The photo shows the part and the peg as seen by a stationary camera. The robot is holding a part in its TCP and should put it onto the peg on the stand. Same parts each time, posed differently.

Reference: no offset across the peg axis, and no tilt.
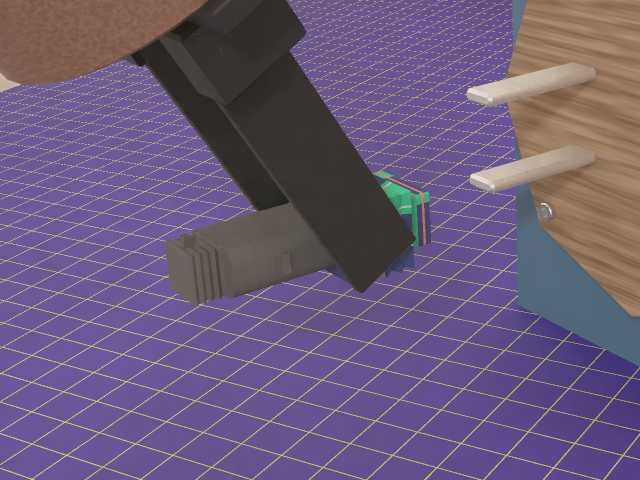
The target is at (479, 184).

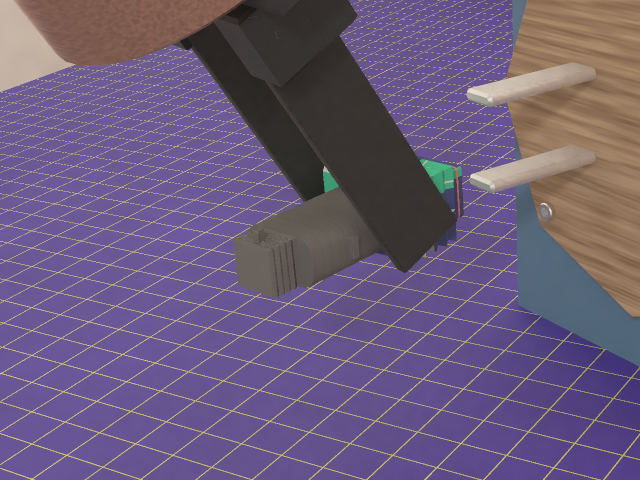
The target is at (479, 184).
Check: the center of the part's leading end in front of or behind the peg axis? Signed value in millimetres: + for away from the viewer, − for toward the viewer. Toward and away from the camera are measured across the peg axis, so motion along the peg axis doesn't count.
6.8
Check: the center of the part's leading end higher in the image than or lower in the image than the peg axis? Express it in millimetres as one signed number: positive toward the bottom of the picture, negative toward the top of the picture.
-4.2
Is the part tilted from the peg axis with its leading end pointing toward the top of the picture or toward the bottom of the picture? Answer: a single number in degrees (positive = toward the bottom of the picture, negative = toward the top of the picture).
-7
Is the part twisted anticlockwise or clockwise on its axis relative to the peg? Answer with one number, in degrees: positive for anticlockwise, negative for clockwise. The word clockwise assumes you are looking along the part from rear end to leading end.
0

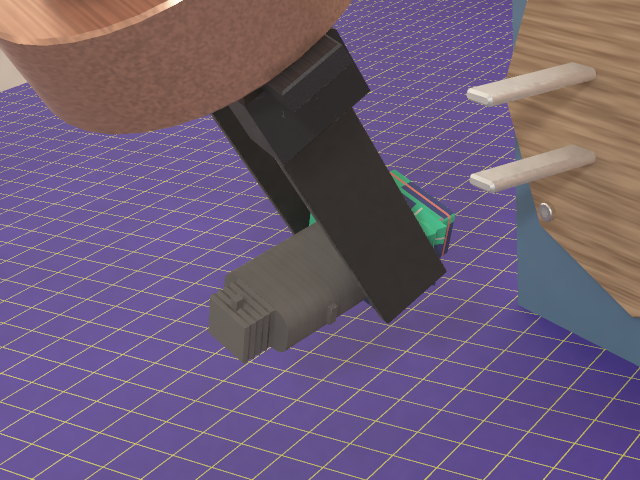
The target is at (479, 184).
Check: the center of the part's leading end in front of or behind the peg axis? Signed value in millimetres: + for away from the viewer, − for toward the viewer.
-4.5
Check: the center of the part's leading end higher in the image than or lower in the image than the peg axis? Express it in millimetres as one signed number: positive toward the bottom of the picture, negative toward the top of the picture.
2.4
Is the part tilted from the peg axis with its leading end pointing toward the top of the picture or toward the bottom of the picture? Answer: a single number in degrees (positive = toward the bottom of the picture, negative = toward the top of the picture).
-12
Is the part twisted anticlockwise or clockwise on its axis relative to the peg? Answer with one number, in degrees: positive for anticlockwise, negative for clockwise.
-23

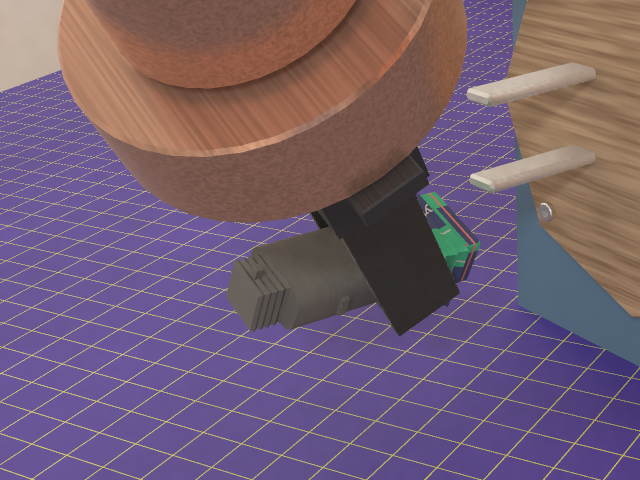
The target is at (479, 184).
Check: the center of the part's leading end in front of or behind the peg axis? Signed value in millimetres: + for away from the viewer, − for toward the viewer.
8.0
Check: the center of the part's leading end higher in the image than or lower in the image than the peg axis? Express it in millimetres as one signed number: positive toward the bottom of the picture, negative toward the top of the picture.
11.7
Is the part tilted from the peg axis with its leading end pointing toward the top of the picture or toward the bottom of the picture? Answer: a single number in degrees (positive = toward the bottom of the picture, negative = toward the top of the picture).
1
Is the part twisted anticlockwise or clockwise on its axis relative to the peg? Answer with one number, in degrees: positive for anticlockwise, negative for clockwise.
-25
